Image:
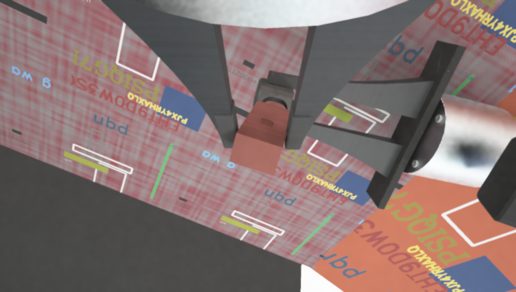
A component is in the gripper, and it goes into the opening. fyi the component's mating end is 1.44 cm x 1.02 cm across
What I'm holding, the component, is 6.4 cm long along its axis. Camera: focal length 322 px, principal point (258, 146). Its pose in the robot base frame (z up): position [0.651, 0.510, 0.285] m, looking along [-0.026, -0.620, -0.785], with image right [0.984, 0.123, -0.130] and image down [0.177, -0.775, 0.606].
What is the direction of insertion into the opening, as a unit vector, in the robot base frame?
[-0.08, -0.25, -0.97]

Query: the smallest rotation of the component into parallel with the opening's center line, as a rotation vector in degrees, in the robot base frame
[0, 8, -2]

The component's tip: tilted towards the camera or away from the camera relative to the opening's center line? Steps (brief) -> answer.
If it were straight, the component would be seen about 18° from end-on
It's seen about 17° from end-on
Its tail end leans 18 - 17 = 1° towards the camera, so its tip points away from the camera
Answer: Away

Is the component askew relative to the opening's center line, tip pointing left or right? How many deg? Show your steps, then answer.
Tip at (274, 110)
50 mm back along its center line: (260, 141)
If it were straight, that would be at (277, 144)
The difference has a component of 16.0 px left
At about 2.29 px/mm, that's 16.0 / 2.29 = 7.0 mm
Its tail end leans asin(7.0 / 50) = 8° that way, so its tip points right
Answer: 8 degrees right

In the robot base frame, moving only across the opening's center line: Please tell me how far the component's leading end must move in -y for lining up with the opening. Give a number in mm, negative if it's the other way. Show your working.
Move right ≈ -0.1 mm, along [0.97, 0.22, -0.13]
Move away from the camera ≈ 0.8 mm, along [0.25, -0.94, 0.23]
y: -0.1 × 0.22 + 0.8 × -0.94 = -0.8 mm
Answer: 0.8

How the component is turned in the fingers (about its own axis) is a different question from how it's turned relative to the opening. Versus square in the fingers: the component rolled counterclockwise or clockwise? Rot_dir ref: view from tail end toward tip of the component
Clockwise

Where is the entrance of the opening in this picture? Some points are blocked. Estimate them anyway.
(273, 107)

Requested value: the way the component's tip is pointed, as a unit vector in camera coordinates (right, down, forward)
[0.16, -0.38, 0.91]

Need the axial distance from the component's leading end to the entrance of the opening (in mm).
7.2

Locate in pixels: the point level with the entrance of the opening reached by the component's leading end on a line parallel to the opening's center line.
(273, 106)

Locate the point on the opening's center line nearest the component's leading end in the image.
(274, 111)
